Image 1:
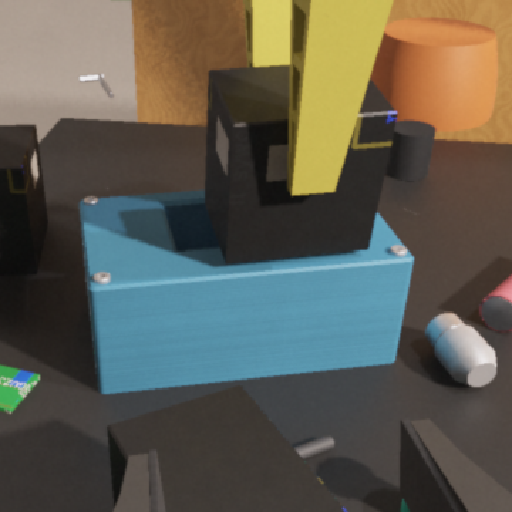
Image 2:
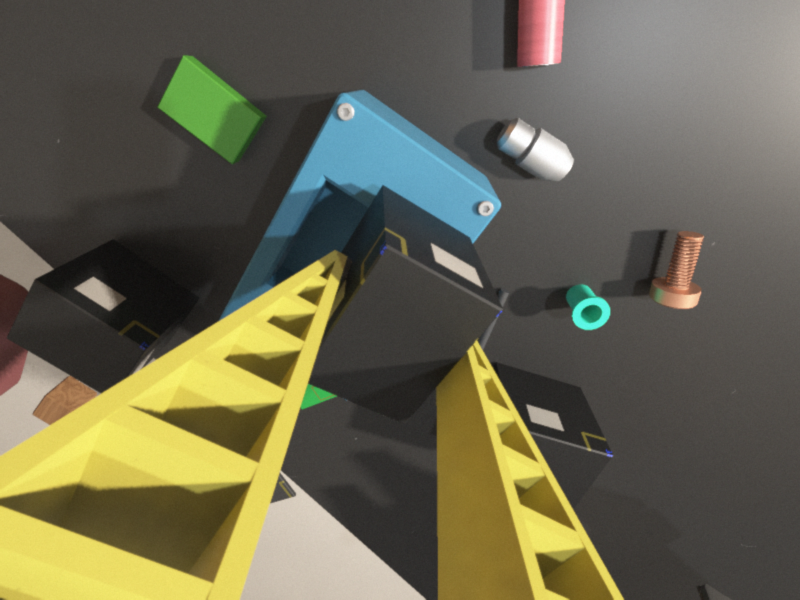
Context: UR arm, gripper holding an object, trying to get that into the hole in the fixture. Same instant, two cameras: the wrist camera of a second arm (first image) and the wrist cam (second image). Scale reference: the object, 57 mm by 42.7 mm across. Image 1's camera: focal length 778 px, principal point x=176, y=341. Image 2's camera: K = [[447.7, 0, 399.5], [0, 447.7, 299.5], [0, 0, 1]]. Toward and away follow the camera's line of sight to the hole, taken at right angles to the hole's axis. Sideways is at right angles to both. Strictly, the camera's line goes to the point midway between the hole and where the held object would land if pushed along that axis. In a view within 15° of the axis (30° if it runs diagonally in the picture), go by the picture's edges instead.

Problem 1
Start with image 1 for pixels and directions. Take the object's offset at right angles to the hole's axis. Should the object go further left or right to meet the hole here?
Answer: left
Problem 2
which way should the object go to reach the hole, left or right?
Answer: left
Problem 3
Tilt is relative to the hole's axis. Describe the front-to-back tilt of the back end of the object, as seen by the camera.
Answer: Leaning toward the camera
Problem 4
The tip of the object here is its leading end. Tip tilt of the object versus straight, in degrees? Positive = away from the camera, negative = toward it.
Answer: +7°
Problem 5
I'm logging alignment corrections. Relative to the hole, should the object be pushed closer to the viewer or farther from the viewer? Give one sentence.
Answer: It should be pushed farther from the viewer.
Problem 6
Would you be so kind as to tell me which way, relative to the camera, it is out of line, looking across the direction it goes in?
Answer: Toward the camera
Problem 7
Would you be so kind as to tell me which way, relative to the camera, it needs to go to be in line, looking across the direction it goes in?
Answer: Away from the camera
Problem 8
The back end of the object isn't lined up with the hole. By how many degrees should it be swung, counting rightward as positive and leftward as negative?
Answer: -2°
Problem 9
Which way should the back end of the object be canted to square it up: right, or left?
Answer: It should be canted left.
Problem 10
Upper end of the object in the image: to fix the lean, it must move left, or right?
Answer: left
